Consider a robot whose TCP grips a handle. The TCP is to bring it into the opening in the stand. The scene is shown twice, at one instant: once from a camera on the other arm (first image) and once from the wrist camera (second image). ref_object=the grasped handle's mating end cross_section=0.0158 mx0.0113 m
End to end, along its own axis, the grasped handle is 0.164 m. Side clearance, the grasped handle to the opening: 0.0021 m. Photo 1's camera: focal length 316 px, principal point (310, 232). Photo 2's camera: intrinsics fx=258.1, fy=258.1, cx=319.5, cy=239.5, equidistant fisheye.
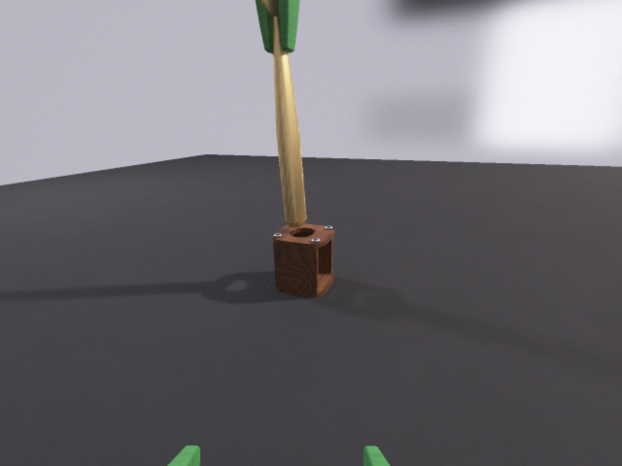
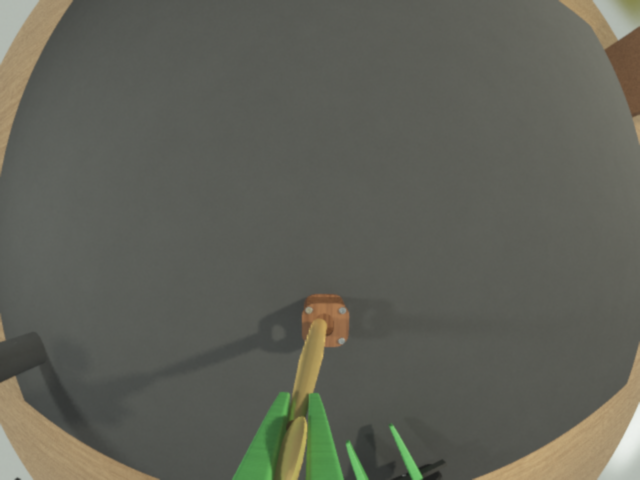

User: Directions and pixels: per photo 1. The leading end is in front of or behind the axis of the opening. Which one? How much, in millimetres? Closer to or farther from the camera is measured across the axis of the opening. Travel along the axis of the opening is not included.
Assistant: Behind, 2.2 mm
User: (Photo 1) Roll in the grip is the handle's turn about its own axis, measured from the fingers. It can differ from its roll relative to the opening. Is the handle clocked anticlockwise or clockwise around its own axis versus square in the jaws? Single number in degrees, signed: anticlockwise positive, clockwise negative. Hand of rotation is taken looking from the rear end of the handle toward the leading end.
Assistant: -22
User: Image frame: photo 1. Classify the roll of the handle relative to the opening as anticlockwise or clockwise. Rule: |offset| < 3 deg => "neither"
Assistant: Clockwise
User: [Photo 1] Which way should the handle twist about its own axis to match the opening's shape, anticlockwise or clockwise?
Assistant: Anticlockwise
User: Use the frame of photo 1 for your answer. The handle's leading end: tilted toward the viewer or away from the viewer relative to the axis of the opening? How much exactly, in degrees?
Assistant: Toward, 3 deg
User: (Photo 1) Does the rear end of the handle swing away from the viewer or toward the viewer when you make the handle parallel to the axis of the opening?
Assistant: Toward
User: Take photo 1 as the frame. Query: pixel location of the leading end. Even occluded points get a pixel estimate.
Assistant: (296, 225)
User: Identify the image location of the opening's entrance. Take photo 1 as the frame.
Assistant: (302, 232)
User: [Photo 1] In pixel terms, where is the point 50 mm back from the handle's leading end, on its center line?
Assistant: (289, 150)
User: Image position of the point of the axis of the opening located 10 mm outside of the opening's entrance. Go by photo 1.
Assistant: (302, 218)
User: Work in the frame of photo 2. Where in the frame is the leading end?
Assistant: (318, 326)
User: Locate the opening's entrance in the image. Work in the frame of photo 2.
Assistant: (324, 325)
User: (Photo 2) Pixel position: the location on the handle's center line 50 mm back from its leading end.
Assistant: (312, 350)
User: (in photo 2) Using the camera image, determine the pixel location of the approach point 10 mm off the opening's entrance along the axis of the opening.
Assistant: (324, 329)
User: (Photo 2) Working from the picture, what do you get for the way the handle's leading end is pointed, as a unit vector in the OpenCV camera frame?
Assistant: [0.06, 0.04, 1.00]
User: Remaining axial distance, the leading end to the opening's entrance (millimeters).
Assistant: 4.2 mm
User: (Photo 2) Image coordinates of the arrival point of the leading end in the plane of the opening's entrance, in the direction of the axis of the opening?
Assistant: (318, 325)
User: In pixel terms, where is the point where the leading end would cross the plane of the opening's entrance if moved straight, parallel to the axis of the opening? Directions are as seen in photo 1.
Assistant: (296, 231)
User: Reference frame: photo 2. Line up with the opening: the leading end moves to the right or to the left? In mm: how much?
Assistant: Right, 4.6 mm
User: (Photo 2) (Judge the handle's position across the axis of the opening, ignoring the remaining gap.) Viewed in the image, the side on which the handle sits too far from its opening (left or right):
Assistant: Left
